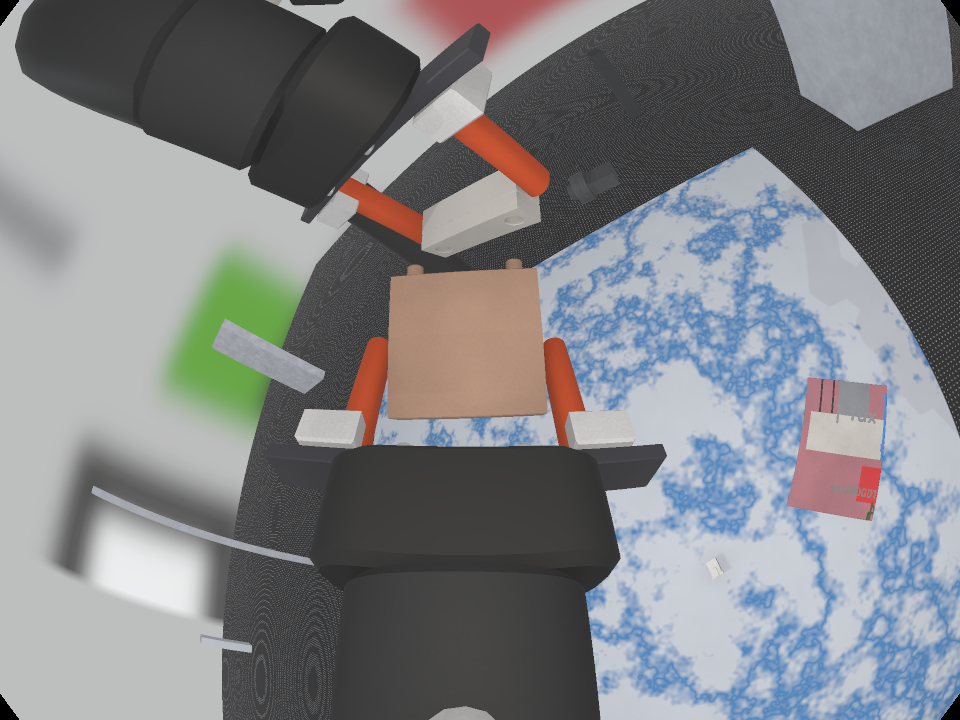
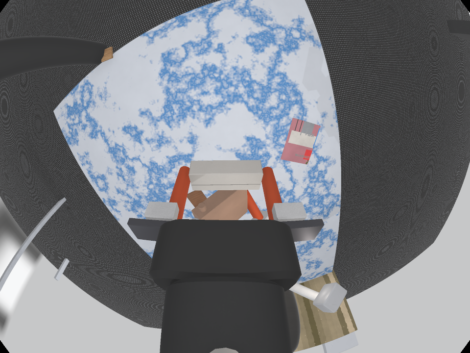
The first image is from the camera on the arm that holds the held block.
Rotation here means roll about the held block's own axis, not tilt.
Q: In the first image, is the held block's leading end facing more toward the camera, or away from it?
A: away
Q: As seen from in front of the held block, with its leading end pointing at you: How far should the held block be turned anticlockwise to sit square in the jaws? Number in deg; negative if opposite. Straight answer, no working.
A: 5
